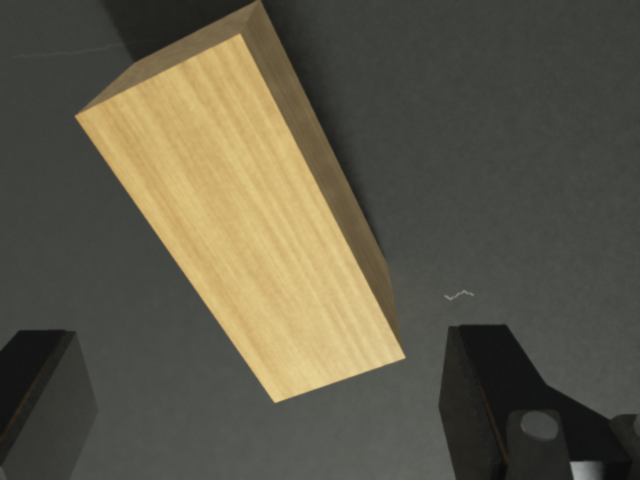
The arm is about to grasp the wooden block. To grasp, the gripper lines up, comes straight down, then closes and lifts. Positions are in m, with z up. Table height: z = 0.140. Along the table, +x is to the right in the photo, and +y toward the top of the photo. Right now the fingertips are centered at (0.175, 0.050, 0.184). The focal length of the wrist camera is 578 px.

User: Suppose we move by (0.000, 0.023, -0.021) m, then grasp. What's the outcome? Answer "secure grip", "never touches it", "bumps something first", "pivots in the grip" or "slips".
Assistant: secure grip

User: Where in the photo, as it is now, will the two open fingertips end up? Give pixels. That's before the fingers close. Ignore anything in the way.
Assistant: (102, 203) and (433, 199)

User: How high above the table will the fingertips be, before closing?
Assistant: 0.022 m

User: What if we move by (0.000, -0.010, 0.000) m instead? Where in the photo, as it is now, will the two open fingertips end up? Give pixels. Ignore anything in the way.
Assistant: (99, 411) and (436, 407)

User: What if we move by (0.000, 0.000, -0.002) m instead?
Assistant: (91, 365) and (440, 360)

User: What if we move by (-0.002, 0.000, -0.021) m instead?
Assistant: (115, 301) and (415, 297)

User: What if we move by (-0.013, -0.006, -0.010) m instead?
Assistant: (44, 360) and (363, 357)
